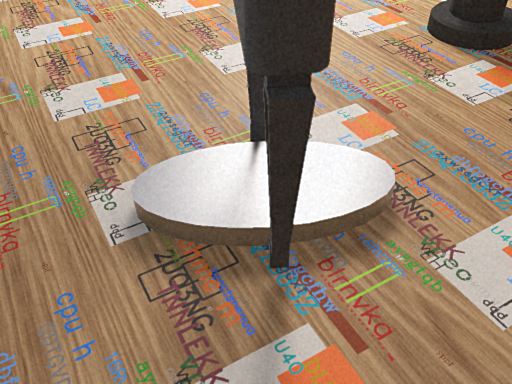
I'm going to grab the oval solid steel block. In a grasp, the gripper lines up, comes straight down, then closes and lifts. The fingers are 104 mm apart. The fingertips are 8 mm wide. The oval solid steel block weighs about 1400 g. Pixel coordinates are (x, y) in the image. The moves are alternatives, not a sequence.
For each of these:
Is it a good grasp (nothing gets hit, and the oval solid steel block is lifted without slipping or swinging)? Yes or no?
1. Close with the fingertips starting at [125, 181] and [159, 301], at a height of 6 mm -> No
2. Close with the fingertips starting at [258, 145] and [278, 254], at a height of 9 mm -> Yes
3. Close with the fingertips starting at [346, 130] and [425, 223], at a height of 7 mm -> No
